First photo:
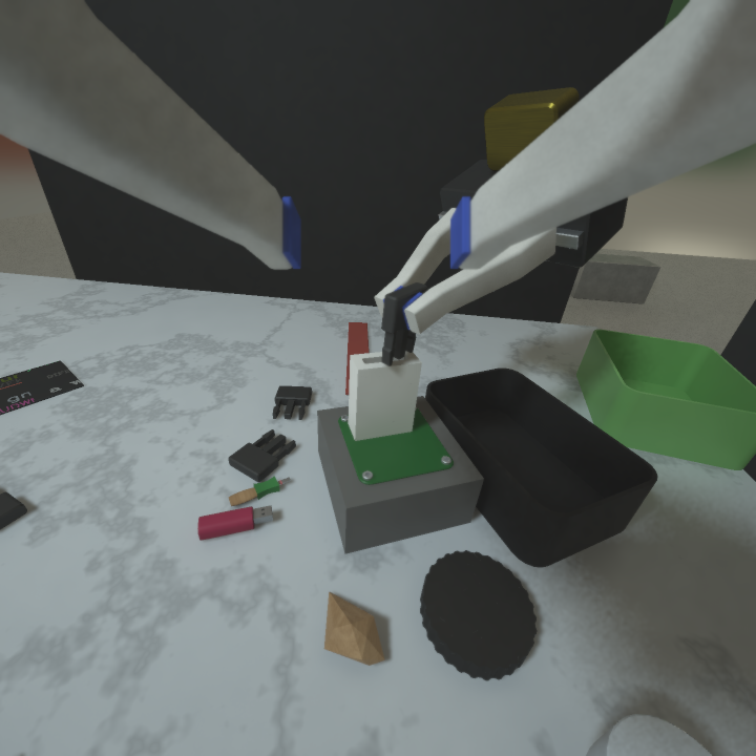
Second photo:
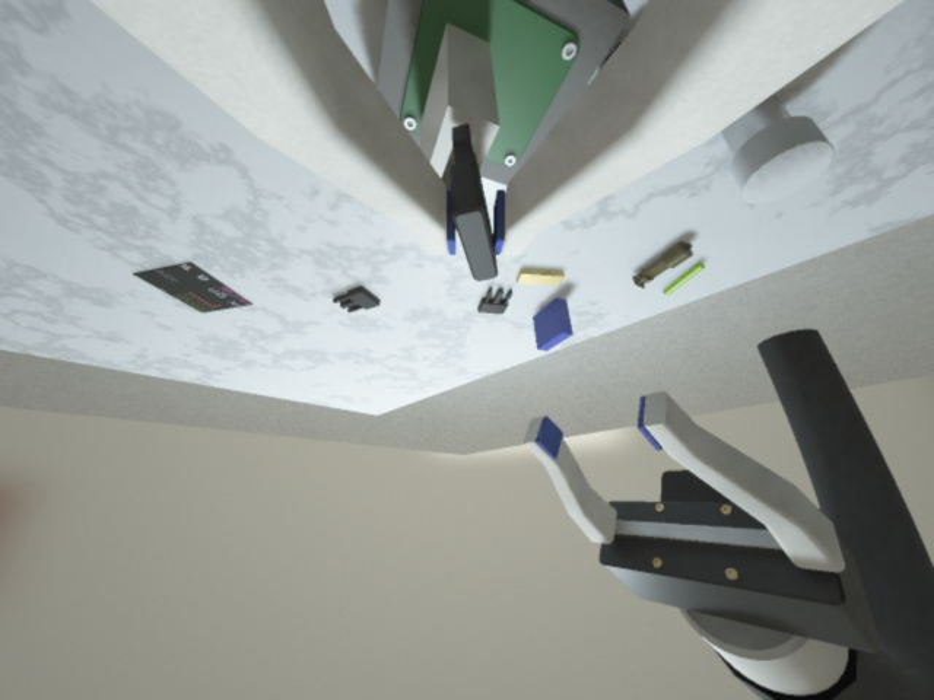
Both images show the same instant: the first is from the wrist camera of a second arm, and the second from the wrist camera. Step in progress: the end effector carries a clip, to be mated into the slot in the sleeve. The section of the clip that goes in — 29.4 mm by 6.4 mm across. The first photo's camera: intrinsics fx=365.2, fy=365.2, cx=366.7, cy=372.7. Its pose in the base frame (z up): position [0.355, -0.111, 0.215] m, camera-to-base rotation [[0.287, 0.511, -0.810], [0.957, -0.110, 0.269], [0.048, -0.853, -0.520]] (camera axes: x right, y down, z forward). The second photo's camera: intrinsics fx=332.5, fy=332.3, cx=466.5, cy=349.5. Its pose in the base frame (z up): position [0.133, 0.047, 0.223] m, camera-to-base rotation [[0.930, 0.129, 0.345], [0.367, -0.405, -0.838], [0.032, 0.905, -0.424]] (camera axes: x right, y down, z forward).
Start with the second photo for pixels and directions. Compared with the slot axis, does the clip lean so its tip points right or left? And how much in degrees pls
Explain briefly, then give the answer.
Tip at (468, 160)
30 mm back along its center line: (474, 218)
If it were straight, that would be at (471, 218)
The difference has a component of 3.5 px right
At about 2.94 px/mm, that's 3.5 / 2.94 = 1.2 mm
Its back end leans asin(1.2 / 30) = 2° that way, so its tip points left
Answer: left, 2°

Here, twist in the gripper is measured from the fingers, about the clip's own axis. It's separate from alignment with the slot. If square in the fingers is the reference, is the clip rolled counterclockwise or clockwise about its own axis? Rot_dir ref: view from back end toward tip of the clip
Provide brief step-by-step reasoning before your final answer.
Across its tip, its midline runs from (460, 162) to (476, 158)
Square in the fingers, that would run from (459, 160) to (476, 160)
So it's rolled about 13° counterclockwise
Answer: counterclockwise

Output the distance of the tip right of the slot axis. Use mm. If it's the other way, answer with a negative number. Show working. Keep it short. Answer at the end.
Tip at (468, 160), slot at (454, 169)
Gap along the axis ≈ 2.4 mm
Pushed straight in, it lands at (468, 156)
Its miss has a component of 14.4 px right
Scale that way ≈ 2.57 px/mm
Offset = 14.4 / 2.57 = 5.6 mm
Answer: 5.6

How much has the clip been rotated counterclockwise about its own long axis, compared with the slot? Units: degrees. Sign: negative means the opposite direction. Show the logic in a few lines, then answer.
Across its tip, its midline runs from (460, 162) to (476, 158)
Matched to the slot, that would run from (460, 157) to (475, 163)
So it's rolled about 34° counterclockwise
Answer: 34

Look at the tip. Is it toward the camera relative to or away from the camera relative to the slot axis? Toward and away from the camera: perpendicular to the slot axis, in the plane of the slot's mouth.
toward

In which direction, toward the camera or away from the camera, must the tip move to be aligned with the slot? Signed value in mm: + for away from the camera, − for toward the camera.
5.2
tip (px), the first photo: (397, 356)
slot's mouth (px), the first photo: (385, 358)
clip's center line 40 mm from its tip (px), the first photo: (406, 297)
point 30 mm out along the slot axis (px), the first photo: (389, 315)
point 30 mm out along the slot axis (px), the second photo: (455, 225)
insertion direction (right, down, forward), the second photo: [-0.03, -0.91, 0.42]
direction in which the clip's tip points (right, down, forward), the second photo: [-0.07, -0.90, 0.43]
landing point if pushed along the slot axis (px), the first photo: (397, 360)

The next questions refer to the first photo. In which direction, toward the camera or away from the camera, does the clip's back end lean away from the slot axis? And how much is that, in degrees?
toward, 1°
